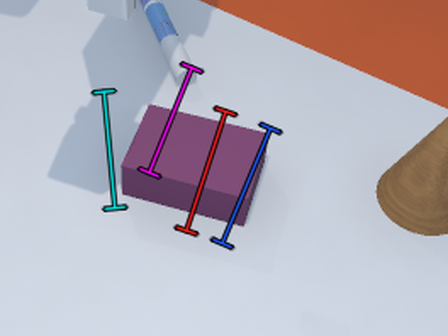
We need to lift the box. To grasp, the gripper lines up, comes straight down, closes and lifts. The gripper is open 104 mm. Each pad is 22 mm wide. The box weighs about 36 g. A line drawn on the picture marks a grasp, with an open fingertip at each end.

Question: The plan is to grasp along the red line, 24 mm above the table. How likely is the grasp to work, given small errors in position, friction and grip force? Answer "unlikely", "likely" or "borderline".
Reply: likely
